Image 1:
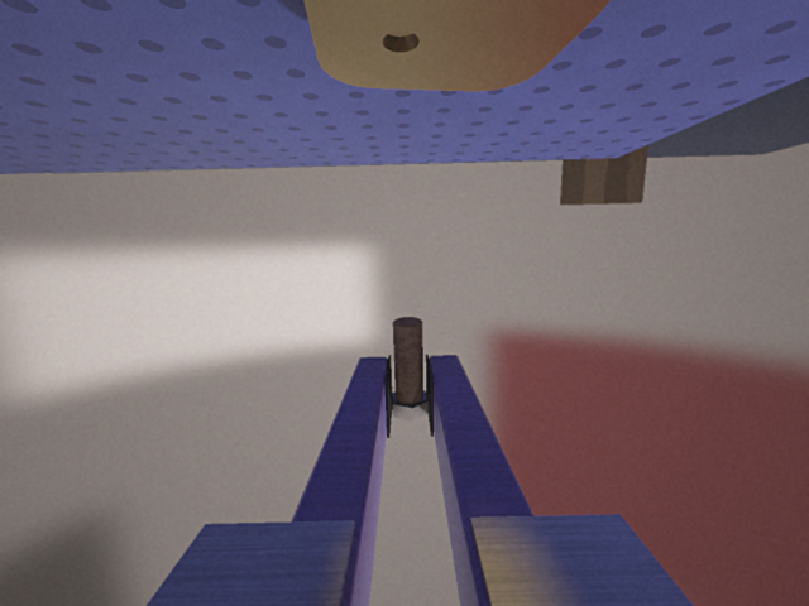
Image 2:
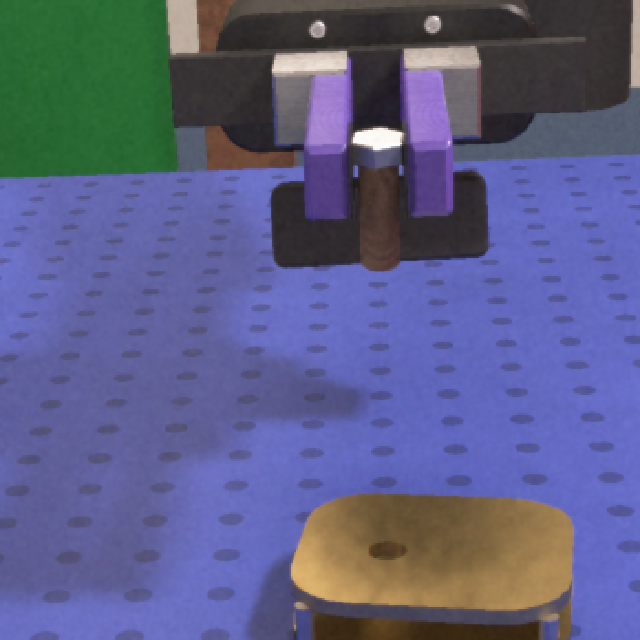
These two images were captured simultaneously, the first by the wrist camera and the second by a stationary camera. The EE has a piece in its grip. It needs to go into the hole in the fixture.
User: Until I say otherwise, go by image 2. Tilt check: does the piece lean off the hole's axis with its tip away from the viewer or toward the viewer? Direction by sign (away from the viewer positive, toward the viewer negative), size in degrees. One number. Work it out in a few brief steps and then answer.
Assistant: If it were straight, the piece would be seen about 71° from end-on
It's seen about 66° from end-on
Its tail end leans 71 - 66 = 5° toward the viewer, so its tip points away from the viewer
Answer: 5

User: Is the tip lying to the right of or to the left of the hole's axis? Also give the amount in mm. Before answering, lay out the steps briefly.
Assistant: Tip at (380, 264), hole at (387, 550)
Gap along the axis ≈ 82.3 mm
Pushed straight in, it lands at (387, 549)
Its miss has a component of 0.1 px to the left
Scale that way ≈ 3.66 px/mm
Offset = 0.1 / 3.66 = 0.0 mm
Answer: 0.0 mm

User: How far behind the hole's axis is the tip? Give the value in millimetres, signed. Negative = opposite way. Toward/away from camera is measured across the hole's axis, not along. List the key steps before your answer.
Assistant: Image 2: tip at (380, 264), hole at (387, 550)
Image 1: tip at (407, 320), hole at (400, 42)
Let g be the gap along the axis, d the offset away from image 2's camera, and s the offset to the right in image 2
s ≈ 0.0 mm
In image 2 it looks 73.3 mm out along the axis: 0.89 g + 0.47 d = 73.3
In image 1 it looks 72.7 mm out along the axis: 0.89 g - 0.46 d = 72.7
Solving: g = 82.0 mm, d = 0.6 mm
Answer: 0.6
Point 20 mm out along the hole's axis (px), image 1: (402, 117)
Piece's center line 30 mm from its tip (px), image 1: (409, 400)
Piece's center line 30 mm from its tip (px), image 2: (378, 153)
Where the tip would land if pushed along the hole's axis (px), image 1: (400, 40)

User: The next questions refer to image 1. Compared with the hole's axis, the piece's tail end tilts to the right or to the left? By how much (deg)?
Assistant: 0°

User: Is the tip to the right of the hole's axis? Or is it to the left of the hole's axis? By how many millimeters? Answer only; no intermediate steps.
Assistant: 0.0 mm
